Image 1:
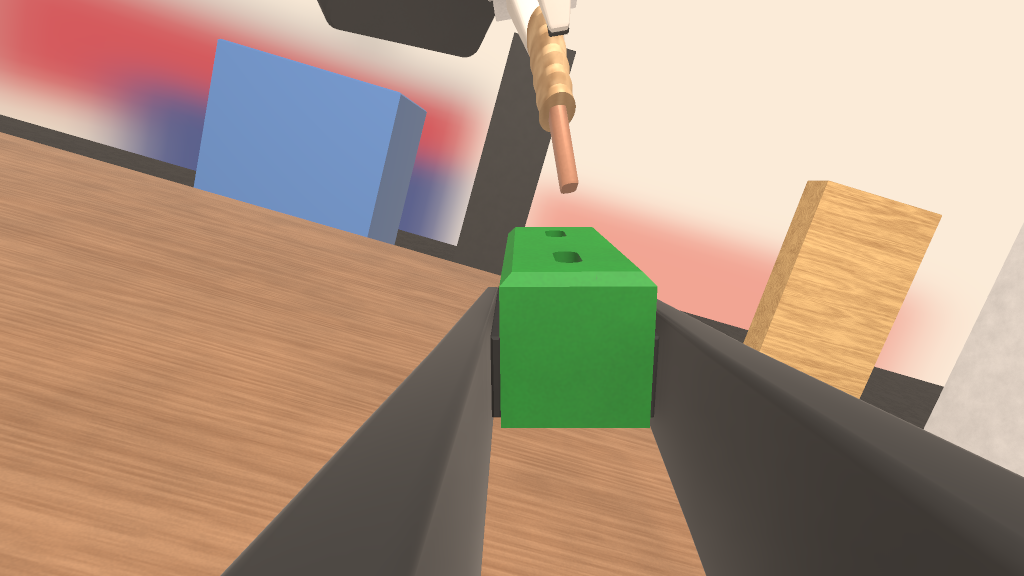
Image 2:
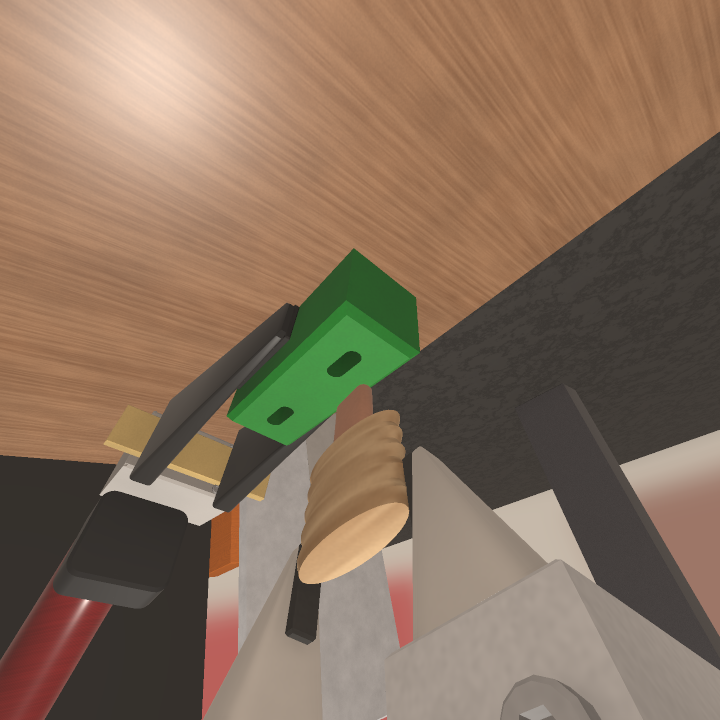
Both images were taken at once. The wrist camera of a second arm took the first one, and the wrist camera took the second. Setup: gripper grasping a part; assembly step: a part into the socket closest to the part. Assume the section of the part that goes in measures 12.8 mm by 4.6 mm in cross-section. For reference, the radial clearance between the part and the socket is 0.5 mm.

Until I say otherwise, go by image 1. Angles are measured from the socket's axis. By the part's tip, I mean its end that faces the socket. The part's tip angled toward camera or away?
toward
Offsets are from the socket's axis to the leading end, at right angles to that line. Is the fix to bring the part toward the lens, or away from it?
Toward the lens, 2.0 mm.
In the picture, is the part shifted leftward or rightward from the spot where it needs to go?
It's shifted rightward.
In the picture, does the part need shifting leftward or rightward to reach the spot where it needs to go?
It needs shifting leftward.
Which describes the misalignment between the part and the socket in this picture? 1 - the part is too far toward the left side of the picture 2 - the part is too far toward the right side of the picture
2
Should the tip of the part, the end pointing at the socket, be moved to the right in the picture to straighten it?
No
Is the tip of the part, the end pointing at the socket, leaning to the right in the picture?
Yes
